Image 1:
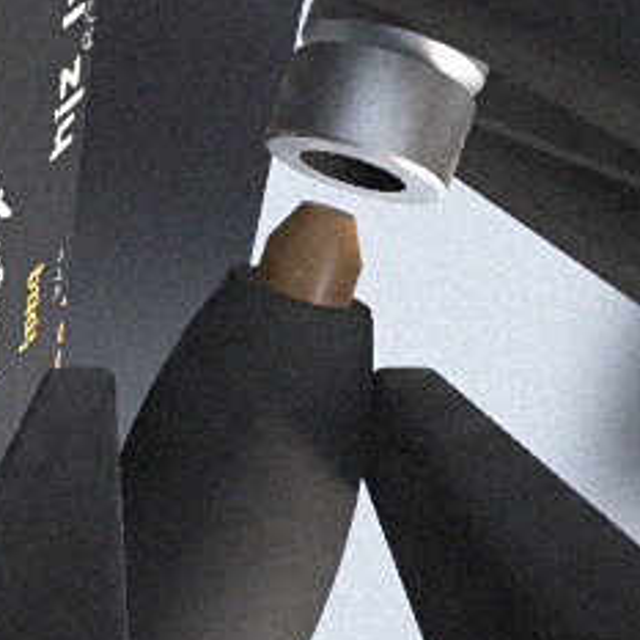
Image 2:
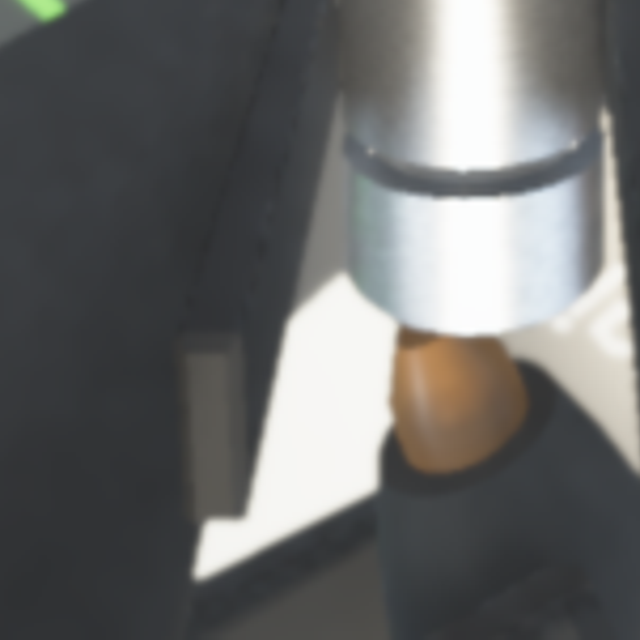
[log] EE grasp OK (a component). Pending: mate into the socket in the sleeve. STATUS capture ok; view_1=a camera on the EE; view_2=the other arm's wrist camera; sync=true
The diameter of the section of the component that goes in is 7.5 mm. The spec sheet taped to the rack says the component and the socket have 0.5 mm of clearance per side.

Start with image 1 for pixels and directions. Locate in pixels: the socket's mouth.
(352, 171)

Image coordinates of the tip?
(329, 209)

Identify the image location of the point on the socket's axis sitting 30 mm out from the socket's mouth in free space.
(225, 545)

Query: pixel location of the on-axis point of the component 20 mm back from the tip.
(247, 451)

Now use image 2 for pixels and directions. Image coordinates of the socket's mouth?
(476, 263)

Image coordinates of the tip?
(426, 324)

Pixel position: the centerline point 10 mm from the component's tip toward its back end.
(488, 476)

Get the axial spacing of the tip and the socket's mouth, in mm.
4

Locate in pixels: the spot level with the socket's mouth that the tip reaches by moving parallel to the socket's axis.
(424, 258)

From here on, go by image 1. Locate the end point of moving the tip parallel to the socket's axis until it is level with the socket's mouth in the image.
(346, 159)

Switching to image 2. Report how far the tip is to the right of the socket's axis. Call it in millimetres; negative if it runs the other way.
-3

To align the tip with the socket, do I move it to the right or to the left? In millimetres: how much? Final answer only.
3 mm right

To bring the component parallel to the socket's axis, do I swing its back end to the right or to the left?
Left

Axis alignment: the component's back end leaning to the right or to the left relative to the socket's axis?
Right

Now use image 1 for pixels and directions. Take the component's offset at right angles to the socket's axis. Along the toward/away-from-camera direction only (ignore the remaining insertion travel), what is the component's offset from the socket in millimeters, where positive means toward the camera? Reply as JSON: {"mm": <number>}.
{"mm": 3}
